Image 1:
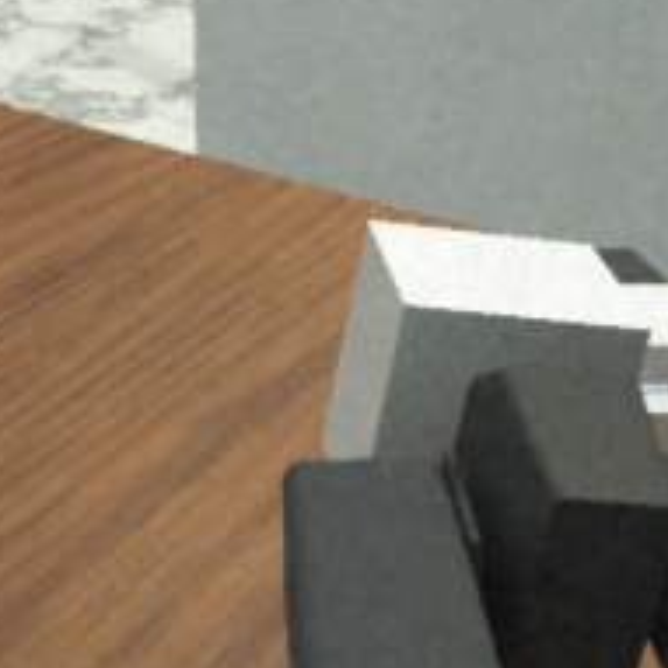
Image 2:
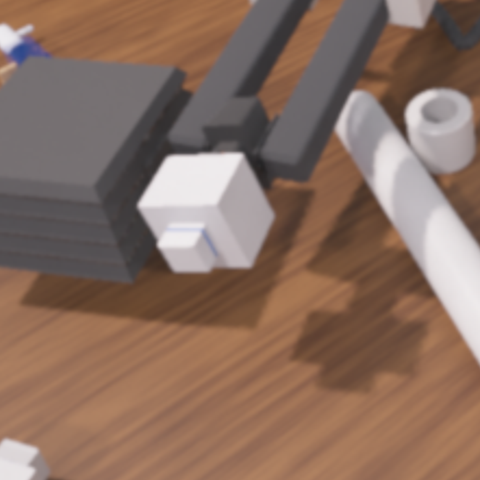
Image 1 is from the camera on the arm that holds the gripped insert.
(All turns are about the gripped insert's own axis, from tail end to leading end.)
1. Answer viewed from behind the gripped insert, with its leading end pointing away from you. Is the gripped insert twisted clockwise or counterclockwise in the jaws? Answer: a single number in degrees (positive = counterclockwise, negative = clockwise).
-10
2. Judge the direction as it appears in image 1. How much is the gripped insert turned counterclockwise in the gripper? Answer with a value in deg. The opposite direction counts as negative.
-10
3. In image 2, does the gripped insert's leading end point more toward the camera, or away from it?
Toward
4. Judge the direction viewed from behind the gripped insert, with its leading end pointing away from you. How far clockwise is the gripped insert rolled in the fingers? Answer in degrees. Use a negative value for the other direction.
10
